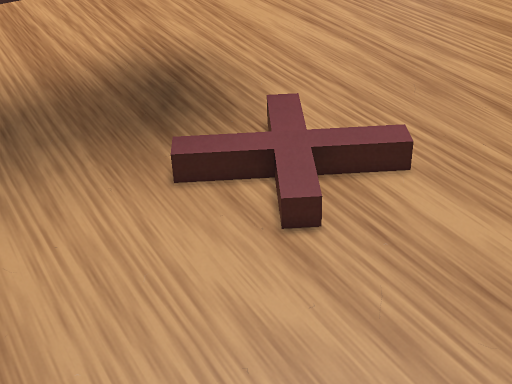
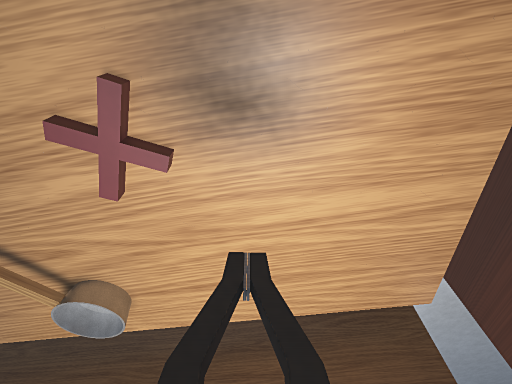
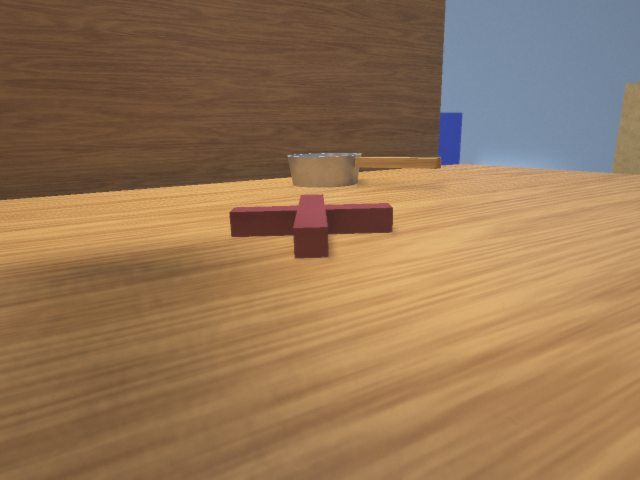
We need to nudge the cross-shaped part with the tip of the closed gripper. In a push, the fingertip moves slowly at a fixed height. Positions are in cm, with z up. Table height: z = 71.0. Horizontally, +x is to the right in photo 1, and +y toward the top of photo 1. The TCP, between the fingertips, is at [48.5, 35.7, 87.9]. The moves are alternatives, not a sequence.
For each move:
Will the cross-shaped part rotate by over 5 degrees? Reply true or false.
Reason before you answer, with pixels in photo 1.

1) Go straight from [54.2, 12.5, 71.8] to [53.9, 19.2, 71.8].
Center of mass: [290, 153]
Path: [306, 244] to [294, 174]
The line of the push goes through the center of mass.
That leaves almost no lever to turn it.
Answer: false

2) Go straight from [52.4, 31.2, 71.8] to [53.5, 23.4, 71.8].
Center of mass: [290, 153]
Path: [266, 88] to [285, 139]
Looking along the push, its line passes 0.1 cm left of the center of mass.
That leaves almost no lever to turn it.
Answer: false

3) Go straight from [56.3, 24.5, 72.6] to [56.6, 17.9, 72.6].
Center of mass: [290, 153]
Path: [328, 119] to [344, 173]
Looking along the push, its line passes 2.7 cm left of the center of mass.
Pushing on the left turns it clockwise.
Answer: true

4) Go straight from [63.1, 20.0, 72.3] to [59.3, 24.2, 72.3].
Center of mass: [290, 153]
Path: [450, 155] to [375, 124]
Looking along the push, its line passes 6.0 cm right of the center of mass.
Pushing on the right turns it counterclockwise.
Answer: true

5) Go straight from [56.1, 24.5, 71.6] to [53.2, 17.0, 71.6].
Center of mass: [290, 153]
Path: [325, 134] to [283, 200]
Looking along the push, its line passes 1.1 cm left of the center of mass.
Pushing on the left turns it clockwise.
Answer: true
